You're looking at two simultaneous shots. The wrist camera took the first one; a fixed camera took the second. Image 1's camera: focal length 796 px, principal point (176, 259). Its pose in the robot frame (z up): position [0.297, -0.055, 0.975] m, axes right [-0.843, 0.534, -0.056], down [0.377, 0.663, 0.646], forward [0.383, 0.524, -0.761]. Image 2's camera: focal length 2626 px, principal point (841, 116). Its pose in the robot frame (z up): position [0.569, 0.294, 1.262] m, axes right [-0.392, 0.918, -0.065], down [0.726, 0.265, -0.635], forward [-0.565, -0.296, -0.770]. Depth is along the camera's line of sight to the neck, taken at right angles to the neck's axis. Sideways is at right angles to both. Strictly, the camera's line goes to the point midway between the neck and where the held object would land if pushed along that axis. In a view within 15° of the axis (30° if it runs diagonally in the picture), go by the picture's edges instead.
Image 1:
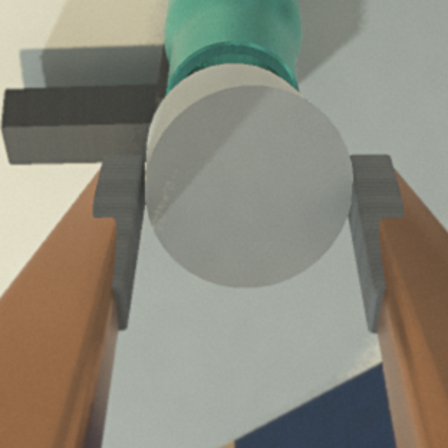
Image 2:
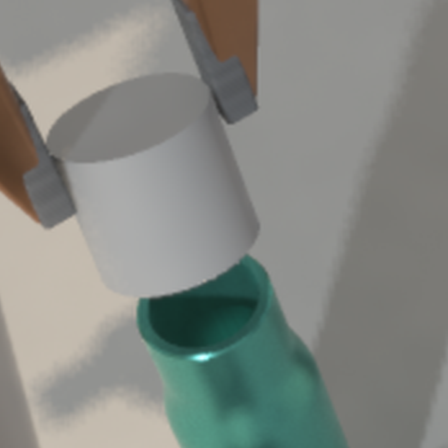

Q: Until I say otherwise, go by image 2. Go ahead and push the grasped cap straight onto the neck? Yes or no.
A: No. Tilt the grasped cap's back end 21.1° toward the camera, pivoting on its leading end. Then guide it straight on.
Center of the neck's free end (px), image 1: (232, 104)
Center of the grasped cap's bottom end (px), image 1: (231, 149)
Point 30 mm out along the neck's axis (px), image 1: (231, 185)
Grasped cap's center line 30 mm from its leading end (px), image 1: (248, 188)
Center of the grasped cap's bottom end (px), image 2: (180, 250)
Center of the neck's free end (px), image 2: (203, 301)
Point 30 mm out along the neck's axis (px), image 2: (165, 213)
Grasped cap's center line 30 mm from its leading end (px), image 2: (131, 125)
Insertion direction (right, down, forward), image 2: [0.07, 0.63, 0.77]
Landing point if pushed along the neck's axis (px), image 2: (202, 301)
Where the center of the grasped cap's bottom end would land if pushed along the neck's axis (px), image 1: (231, 104)
